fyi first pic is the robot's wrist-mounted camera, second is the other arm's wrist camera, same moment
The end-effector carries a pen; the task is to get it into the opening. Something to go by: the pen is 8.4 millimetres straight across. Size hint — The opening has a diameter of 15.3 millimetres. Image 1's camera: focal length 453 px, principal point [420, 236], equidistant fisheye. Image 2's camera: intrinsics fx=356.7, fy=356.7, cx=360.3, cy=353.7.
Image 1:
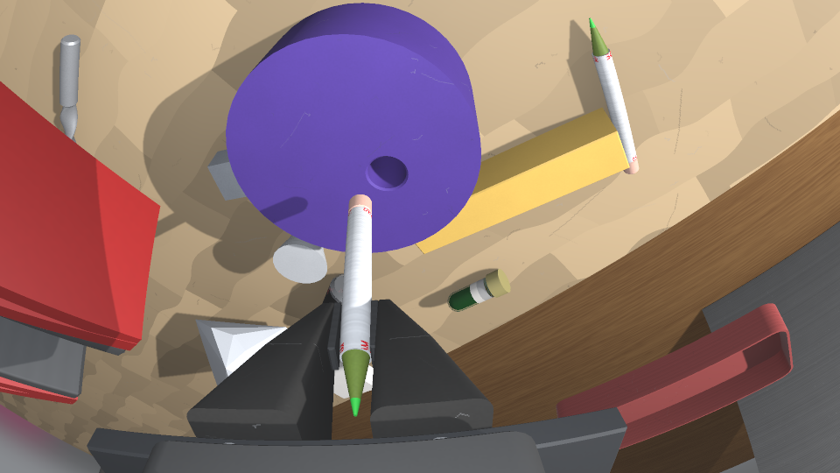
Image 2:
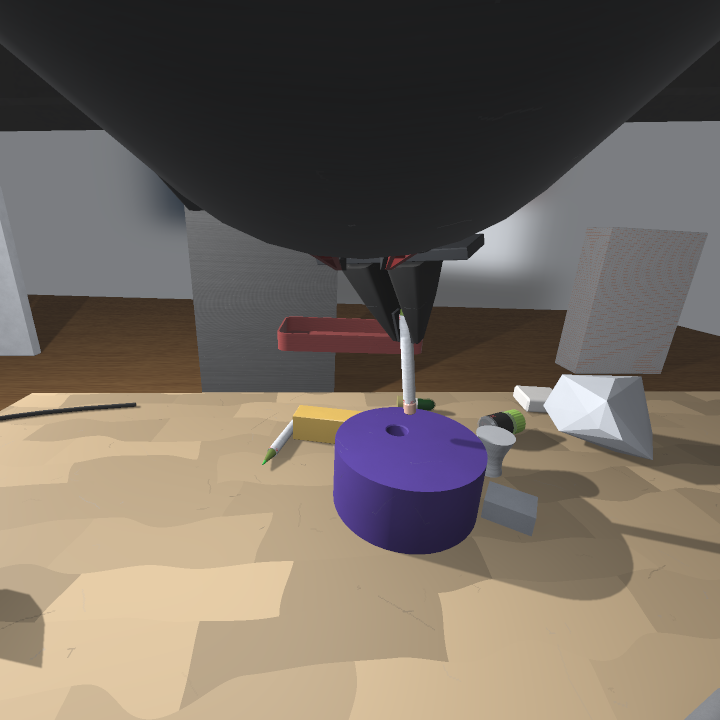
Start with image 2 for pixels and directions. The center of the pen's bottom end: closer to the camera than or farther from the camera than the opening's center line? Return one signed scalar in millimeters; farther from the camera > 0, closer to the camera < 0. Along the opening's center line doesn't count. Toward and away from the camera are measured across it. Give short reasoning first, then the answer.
Image 2: leading end at [410, 412], opening at [397, 430]
Image 1: leading end at [360, 202], opening at [386, 174]
Let g be the gap along the axis, d the offset away from image 2's camera, and s the offset to the right in image 2
s ≈ 7.9 mm
In image 2 it looks 12.7 mm out along the axis: 0.87 g + 0.5 d - 0.01 s = 12.7
In image 1 it looks -8.0 mm across the axis (right is positive): 0.63 d - 0.78 s = -8.0
Solving: g = 16.4 mm, d = -2.9 mm
=> -2.9

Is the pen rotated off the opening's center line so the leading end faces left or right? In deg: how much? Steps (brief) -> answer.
Leading end at [410, 412]
50 mm back along its center line: [407, 343]
If it were straight, that would be at [417, 343]
The difference has a component of 10.3 px left
At about 1.56 px/mm, that's 10.3 / 1.56 = 6.6 mm
Its back end leans asin(6.6 / 50) = 8° that way, so its leading end points right
=> Right, 8°
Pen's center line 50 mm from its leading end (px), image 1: [356, 302]
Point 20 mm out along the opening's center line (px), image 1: [382, 206]
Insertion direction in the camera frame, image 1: [0.03, -0.68, 0.73]
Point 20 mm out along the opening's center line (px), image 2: [399, 404]
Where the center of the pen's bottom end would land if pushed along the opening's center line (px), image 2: [407, 433]
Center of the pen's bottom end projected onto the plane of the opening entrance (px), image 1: [365, 176]

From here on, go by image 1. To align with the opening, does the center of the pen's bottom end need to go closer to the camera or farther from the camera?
Closer

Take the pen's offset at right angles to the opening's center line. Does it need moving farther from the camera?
No.
